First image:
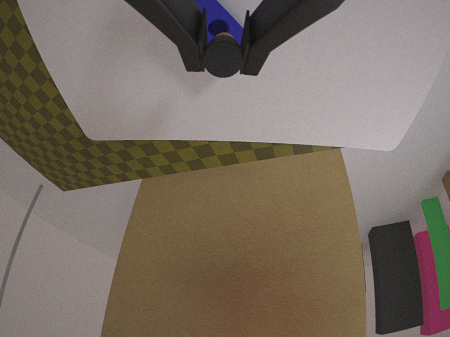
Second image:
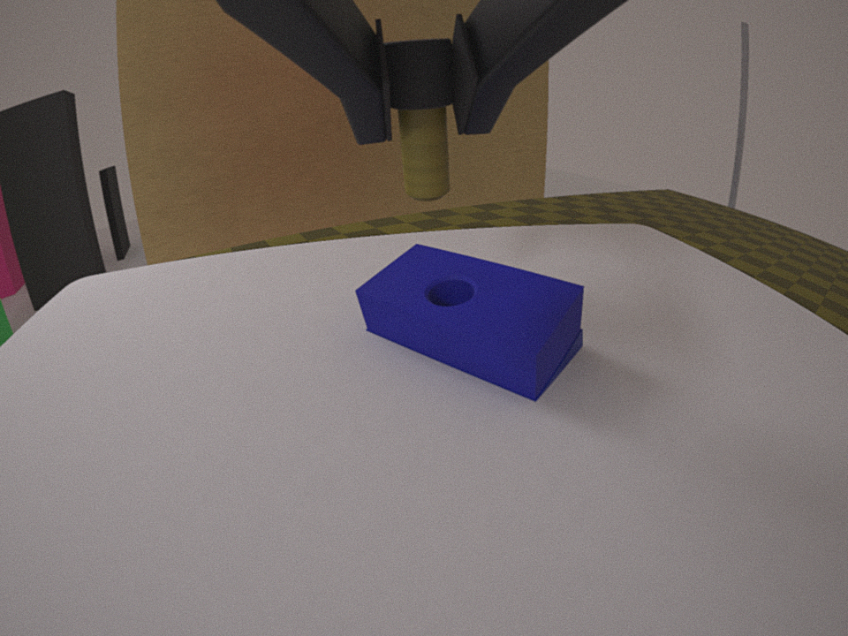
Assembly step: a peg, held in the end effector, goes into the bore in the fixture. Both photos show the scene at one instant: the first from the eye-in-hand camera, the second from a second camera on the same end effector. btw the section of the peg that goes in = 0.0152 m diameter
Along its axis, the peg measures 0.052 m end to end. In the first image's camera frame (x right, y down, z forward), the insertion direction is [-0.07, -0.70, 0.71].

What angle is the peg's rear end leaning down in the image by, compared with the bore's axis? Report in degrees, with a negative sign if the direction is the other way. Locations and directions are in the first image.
-1
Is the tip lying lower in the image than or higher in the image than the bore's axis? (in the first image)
lower
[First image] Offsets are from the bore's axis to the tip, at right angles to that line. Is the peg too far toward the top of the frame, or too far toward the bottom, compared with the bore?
Too far toward the bottom
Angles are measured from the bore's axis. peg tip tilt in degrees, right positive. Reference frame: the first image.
6
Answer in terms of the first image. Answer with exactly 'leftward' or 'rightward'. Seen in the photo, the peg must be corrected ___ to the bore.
leftward
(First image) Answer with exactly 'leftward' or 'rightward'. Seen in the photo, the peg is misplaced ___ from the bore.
rightward
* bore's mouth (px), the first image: (218, 29)
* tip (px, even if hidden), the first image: (224, 42)
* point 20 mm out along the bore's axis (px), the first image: (219, 32)
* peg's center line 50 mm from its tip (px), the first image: (222, 58)
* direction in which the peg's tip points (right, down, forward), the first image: [0.03, -0.69, 0.73]
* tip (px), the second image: (427, 194)
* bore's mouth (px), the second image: (450, 290)
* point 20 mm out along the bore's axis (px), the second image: (443, 243)
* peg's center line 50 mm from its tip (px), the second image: (417, 46)
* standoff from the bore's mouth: 38 mm
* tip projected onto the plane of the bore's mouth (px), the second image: (443, 285)
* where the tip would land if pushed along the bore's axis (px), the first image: (220, 33)
